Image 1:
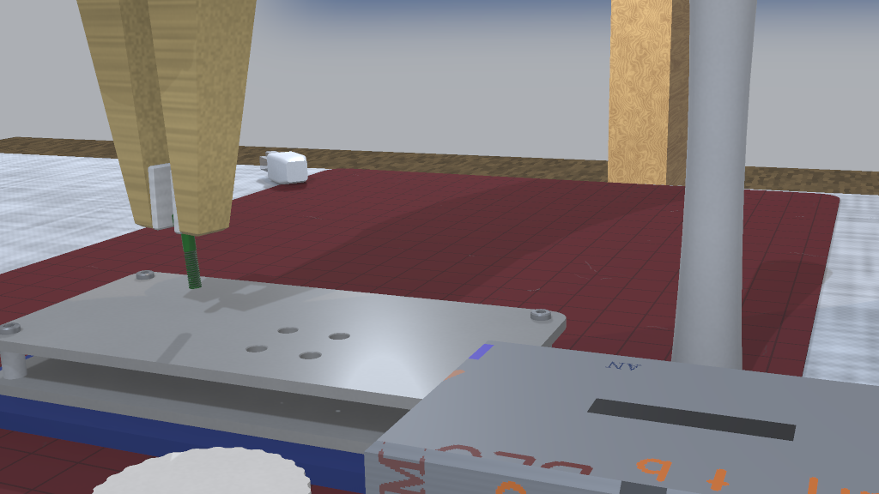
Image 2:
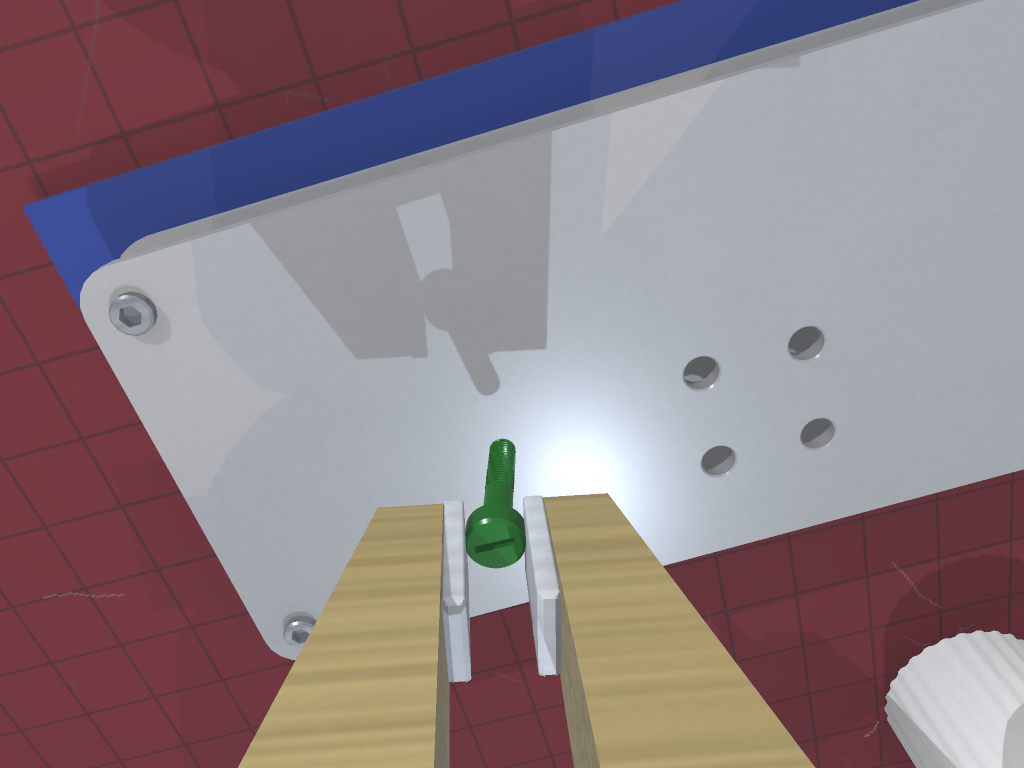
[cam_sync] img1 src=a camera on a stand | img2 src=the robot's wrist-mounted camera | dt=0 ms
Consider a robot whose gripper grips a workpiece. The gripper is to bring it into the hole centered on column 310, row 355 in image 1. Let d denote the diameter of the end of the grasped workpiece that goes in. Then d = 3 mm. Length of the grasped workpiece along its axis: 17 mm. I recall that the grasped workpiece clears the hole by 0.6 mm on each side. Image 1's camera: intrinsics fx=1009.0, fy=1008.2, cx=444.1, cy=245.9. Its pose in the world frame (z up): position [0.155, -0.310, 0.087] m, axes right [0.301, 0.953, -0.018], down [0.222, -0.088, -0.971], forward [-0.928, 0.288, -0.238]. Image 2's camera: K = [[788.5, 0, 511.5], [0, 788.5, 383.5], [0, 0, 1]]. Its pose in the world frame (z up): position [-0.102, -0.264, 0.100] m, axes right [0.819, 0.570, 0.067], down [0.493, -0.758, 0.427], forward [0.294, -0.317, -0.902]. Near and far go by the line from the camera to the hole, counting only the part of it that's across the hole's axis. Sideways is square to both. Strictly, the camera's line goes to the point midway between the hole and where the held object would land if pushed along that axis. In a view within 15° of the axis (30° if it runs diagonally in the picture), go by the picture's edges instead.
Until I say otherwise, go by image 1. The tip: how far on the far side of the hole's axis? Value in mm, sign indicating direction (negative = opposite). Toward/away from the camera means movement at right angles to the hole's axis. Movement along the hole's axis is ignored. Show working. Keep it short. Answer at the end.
Image 1: tip at (195, 287), hole at (310, 355)
Image 2: tip at (502, 449), hole at (818, 434)
Let g be the gap along the axis, d the offset away from image 1's camera, and s the offset to the right in image 1
s ≈ -23.2 mm
In image 1 it looks 17.1 mm out along the axis: 0.94 g + 0.33 d + 0.02 s = 17.1
In image 2 it looks -18.8 mm out along the axis: 0.61 g - 0.78 d - 0.09 s = -18.8
Solving: g = 7.3 mm, d = 32.5 mm
Answer: +32.5
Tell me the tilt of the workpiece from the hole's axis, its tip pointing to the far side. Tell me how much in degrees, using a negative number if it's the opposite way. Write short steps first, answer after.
Tip at (195, 287)
10 mm back along its center line: (189, 244)
If it were straight, that would be at (192, 244)
The difference has a component of 0.7 px to the far side
At about 1.02 px/mm, that's 0.7 / 1.02 = 0.7 mm
Its rear end leans asin(0.7 / 10) = 4° that way, so its tip points to the near side
Answer: -4
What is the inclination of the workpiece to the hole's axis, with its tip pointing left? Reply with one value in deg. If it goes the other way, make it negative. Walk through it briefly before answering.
Tip at (195, 287)
10 mm back along its center line: (189, 244)
If it were straight, that would be at (192, 244)
The difference has a component of 3.0 px left
At about 4.56 px/mm, that's 3.0 / 4.56 = 0.7 mm
Its rear end leans asin(0.7 / 10) = 4° that way, so its tip points right
Answer: -4
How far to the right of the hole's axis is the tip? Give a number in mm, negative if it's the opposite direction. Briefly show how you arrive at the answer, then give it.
Tip at (195, 287), hole at (310, 355)
Gap along the axis ≈ 7.1 mm
Pushed straight in, it lands at (197, 317)
Its miss has a component of 109.3 px left
Scale that way ≈ 4.71 px/mm
Offset = 109.3 / 4.71 = 23.2 mm
Answer: -23.2
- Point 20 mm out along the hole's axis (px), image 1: (305, 260)
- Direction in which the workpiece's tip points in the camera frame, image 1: [0.10, 0.98, 0.18]
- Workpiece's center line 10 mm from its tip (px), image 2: (498, 500)
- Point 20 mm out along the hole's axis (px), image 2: (901, 529)
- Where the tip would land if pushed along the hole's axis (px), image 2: (499, 419)
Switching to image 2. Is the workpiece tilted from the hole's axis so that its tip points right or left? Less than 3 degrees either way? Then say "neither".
Right
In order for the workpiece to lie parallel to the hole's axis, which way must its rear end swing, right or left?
Right
